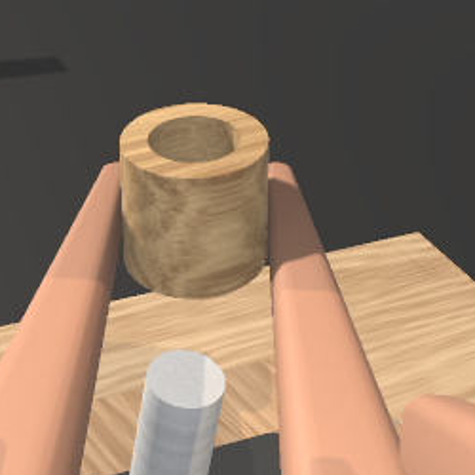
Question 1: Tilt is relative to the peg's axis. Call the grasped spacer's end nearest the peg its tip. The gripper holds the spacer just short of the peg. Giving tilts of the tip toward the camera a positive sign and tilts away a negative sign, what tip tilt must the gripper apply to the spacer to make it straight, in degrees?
+1.7°

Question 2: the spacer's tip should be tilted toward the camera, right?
yes

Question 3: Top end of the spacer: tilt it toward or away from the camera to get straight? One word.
away

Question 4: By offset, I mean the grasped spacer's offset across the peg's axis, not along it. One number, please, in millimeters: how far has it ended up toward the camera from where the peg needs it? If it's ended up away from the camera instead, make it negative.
-2.2 mm

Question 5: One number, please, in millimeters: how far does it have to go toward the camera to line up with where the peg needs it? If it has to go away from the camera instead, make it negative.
+2.2 mm

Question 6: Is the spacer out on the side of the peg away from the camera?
Yes

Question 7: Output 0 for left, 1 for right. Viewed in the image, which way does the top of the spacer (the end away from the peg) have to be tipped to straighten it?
1

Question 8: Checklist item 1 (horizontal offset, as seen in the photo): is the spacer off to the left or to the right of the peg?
Left

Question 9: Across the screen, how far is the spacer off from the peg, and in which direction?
2.0 mm to the left
